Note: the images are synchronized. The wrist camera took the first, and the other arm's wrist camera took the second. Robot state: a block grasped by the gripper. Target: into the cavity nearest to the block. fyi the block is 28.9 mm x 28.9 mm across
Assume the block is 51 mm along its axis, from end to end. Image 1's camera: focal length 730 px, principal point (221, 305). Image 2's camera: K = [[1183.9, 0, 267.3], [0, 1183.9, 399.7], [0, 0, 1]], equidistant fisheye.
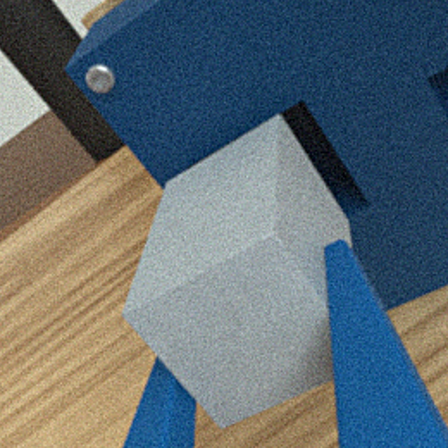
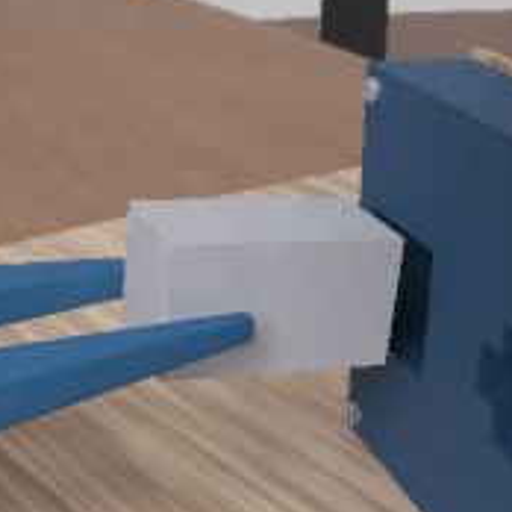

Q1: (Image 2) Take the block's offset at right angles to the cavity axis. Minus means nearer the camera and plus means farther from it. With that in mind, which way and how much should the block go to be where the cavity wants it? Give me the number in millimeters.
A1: -2 mm
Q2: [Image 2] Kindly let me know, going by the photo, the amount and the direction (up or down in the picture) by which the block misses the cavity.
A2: Up, 4 mm
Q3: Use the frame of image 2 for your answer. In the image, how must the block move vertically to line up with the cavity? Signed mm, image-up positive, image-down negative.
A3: -4 mm
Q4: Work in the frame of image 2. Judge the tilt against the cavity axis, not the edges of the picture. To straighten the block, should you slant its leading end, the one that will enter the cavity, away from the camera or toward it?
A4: toward
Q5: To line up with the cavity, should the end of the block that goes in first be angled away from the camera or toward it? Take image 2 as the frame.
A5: toward
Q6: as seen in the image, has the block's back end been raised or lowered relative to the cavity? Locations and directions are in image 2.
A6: it's been raised.
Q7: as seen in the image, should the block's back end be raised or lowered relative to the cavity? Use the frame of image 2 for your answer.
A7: it should be lowered.
